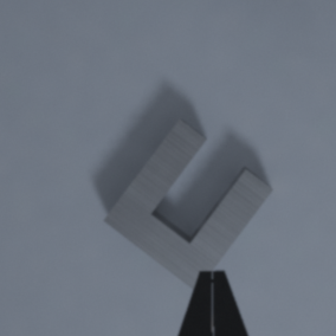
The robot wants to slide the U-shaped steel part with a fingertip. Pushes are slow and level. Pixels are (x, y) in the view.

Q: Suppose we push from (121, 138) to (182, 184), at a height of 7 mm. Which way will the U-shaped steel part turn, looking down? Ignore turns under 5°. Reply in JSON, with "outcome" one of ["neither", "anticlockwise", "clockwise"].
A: {"outcome": "clockwise"}
